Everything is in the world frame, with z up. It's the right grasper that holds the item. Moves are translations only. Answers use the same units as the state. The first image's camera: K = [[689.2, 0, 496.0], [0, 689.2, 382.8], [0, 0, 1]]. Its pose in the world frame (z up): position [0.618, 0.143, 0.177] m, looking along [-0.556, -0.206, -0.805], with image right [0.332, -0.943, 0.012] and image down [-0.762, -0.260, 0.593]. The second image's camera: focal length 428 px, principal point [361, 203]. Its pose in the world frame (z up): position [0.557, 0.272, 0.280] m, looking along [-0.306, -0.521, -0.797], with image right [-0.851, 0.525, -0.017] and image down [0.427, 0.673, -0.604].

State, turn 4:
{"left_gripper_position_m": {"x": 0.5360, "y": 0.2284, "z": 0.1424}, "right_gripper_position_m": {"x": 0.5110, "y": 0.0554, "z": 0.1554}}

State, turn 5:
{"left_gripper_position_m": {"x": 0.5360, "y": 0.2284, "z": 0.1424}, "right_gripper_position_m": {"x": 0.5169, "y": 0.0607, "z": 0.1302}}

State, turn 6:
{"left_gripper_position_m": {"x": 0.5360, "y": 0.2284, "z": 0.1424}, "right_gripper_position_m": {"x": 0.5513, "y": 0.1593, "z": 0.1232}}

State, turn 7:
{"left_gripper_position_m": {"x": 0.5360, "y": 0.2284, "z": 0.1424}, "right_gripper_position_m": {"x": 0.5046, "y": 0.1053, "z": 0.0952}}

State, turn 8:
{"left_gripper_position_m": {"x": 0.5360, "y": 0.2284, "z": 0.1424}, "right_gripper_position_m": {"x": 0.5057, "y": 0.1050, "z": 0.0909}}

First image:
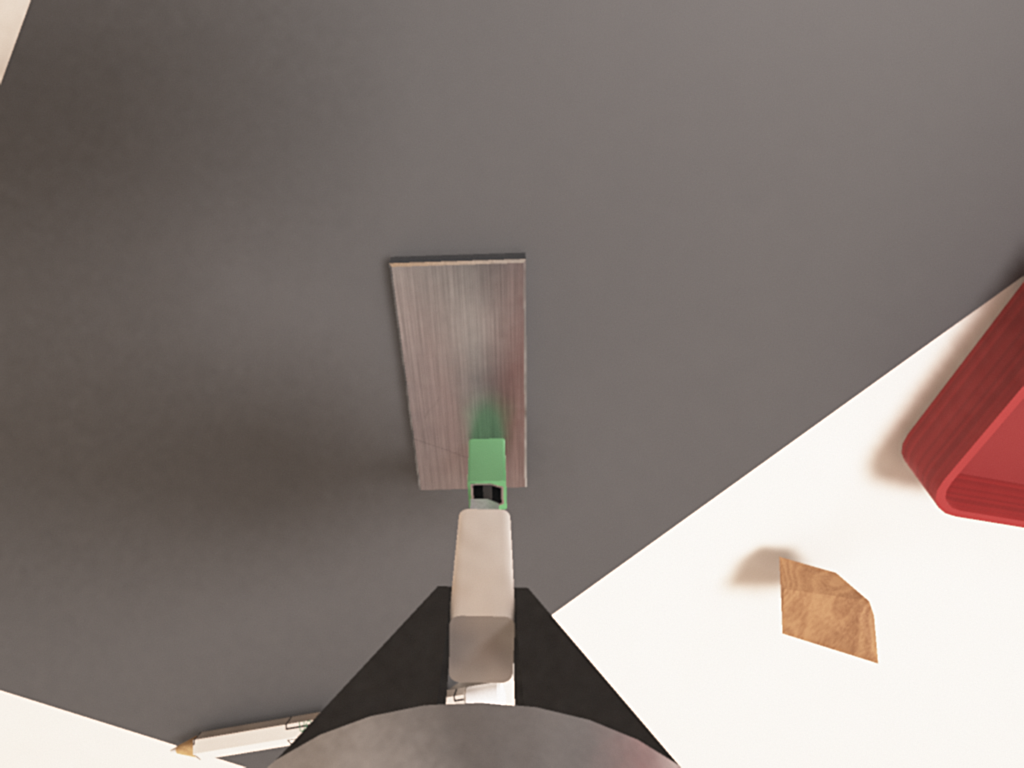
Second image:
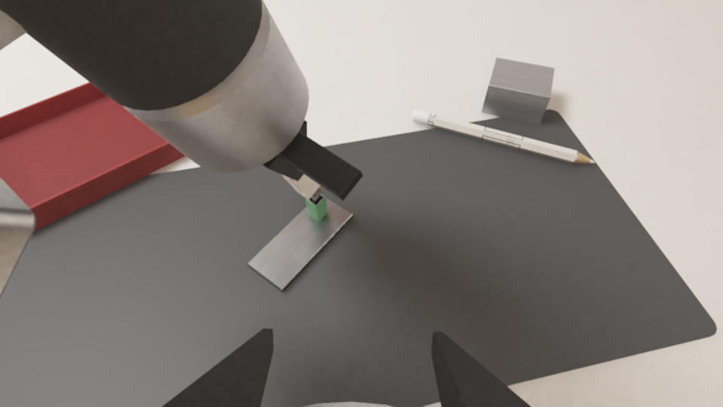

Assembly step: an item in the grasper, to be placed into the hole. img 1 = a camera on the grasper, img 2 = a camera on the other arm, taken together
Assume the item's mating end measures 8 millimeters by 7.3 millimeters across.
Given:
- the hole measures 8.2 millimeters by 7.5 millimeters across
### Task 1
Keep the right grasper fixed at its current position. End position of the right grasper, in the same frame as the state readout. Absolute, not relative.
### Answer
{"x": 0.5057, "y": 0.1050, "z": 0.0909}
